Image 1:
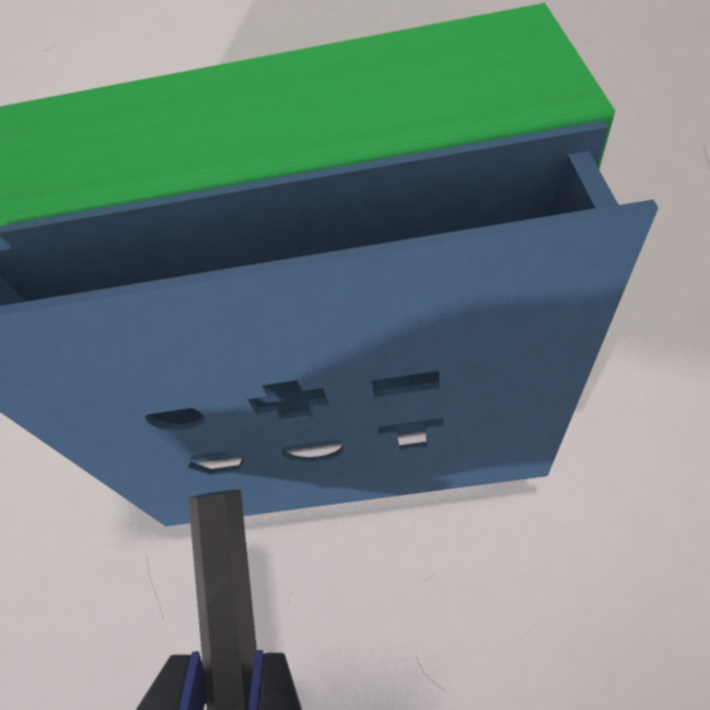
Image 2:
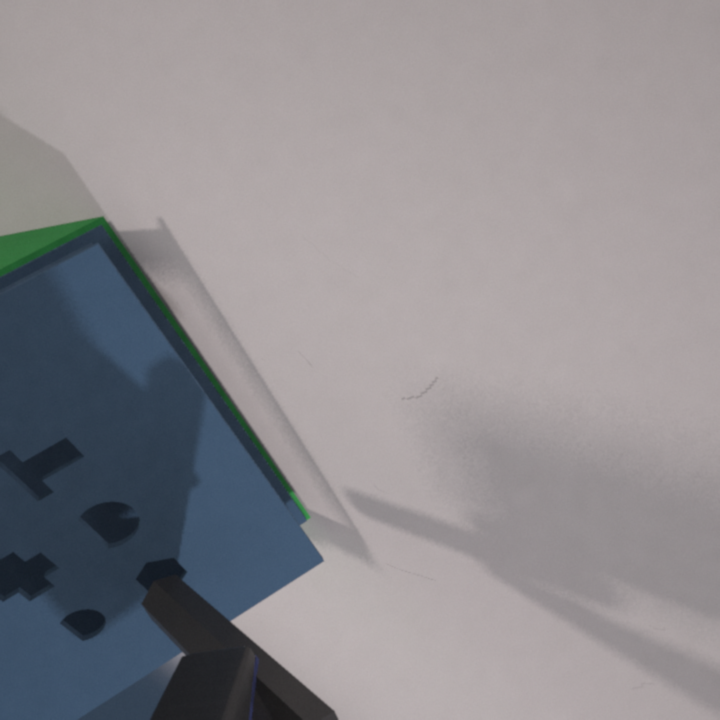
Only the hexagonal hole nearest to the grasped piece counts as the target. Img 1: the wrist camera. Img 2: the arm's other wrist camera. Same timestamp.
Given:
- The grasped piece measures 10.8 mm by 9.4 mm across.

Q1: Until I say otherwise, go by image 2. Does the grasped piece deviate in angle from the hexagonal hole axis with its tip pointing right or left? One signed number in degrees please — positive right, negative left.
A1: -23

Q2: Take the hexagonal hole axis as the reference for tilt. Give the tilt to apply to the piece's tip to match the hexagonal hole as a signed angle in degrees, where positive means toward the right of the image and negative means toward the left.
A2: +23°

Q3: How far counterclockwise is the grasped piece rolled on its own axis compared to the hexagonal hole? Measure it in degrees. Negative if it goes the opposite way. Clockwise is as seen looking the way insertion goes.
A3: -10

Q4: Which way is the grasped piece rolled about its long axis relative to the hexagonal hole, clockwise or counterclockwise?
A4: clockwise

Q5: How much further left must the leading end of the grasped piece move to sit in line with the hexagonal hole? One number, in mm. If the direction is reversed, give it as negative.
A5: 0.3

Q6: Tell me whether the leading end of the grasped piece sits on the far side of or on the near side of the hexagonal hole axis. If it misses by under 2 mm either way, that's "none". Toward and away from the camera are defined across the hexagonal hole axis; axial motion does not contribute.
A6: none

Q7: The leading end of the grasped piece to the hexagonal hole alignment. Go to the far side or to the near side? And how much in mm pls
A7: far side, 0.2 mm

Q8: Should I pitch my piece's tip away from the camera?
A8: No.
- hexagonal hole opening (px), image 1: (216, 463)
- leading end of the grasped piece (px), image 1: (214, 493)
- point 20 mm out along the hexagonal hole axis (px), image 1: (209, 561)
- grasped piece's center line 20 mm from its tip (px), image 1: (224, 594)
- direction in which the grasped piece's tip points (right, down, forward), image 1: [-0.13, -0.98, 0.15]
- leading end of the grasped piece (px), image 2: (163, 596)
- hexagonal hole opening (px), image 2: (160, 577)
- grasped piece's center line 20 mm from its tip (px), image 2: (207, 637)
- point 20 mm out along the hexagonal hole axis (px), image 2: (165, 645)
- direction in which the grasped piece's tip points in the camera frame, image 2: [-0.71, -0.13, 0.69]
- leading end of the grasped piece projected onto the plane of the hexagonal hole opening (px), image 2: (162, 576)
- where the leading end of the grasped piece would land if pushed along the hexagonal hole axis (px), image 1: (216, 464)
